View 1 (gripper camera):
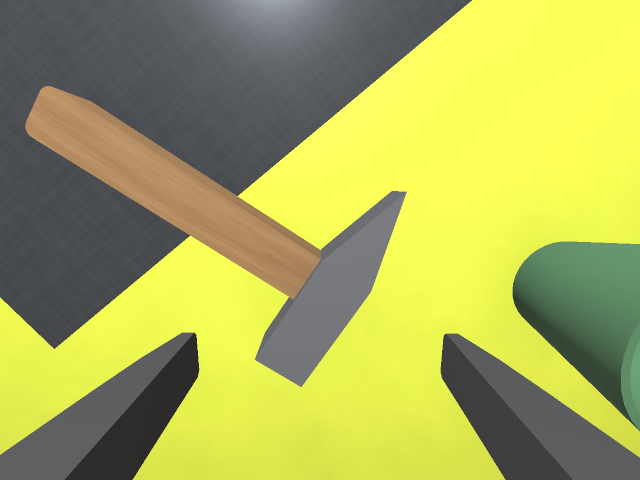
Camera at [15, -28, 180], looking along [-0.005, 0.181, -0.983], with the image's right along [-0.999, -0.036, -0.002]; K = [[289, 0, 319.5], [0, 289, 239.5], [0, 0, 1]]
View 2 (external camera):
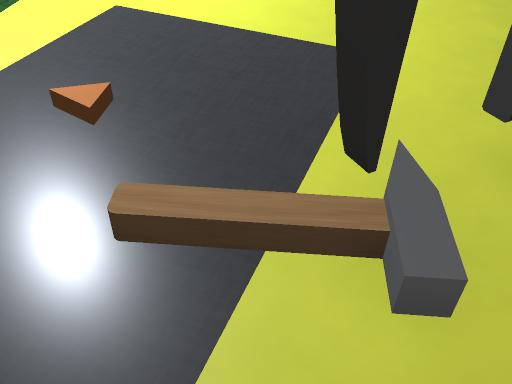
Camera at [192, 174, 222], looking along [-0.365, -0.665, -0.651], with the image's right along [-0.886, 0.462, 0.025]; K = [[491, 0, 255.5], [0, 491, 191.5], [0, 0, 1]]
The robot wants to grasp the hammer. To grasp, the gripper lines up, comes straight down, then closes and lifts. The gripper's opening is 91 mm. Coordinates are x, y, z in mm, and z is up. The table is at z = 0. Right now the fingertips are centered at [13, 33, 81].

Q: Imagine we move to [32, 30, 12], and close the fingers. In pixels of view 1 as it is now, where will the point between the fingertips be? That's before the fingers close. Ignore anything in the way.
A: [289, 283]

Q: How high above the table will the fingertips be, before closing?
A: 12 mm

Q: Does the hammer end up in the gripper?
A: No
